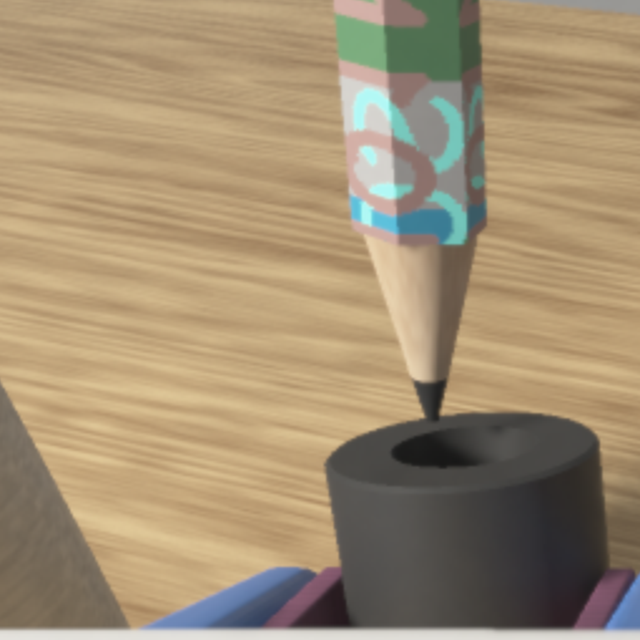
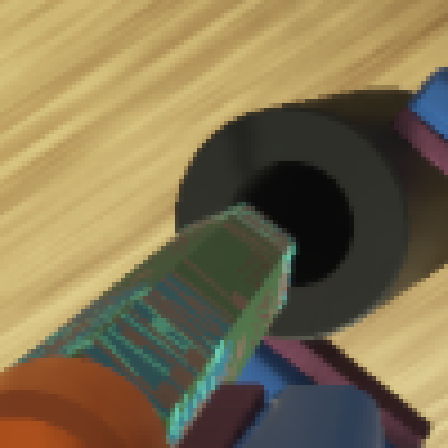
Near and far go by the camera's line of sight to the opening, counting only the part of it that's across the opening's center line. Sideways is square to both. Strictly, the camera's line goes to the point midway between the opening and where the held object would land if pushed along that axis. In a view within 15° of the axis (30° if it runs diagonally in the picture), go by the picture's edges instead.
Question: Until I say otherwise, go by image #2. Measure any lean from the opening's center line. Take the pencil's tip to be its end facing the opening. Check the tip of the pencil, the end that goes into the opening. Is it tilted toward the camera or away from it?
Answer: Away from it

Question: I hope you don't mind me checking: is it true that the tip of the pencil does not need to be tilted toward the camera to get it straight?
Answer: No

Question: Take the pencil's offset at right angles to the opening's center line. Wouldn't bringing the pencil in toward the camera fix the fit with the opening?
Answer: Yes

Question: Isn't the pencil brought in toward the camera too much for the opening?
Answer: No

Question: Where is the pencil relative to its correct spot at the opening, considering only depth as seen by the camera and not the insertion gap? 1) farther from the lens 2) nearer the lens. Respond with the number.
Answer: 1
